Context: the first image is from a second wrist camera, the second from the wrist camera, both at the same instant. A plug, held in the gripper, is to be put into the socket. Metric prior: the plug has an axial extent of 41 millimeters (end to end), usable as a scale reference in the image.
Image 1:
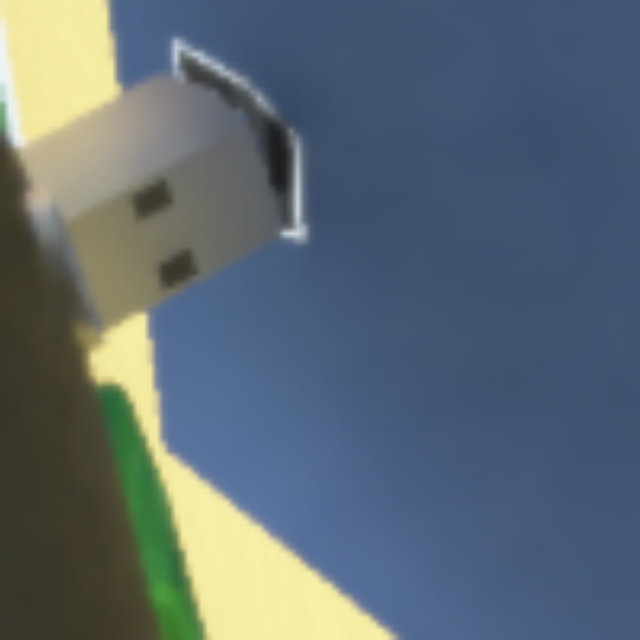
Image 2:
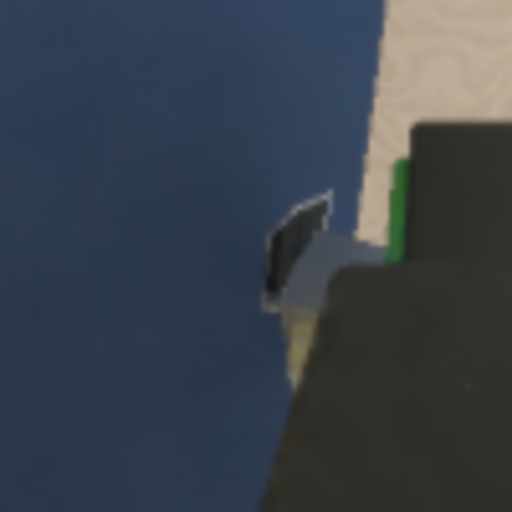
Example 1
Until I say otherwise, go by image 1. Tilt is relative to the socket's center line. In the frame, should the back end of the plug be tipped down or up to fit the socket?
down

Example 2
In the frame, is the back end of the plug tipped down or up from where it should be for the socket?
up

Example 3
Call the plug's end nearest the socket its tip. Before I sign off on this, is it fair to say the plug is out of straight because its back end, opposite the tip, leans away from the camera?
Yes

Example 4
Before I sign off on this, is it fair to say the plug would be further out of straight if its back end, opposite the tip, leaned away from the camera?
Yes

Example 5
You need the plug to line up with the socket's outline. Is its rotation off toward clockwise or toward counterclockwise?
It's off toward counterclockwise.

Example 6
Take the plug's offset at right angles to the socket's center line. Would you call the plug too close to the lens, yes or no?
Yes

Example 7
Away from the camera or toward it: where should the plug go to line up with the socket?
Away from it

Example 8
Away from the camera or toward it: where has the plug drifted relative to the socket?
Toward it
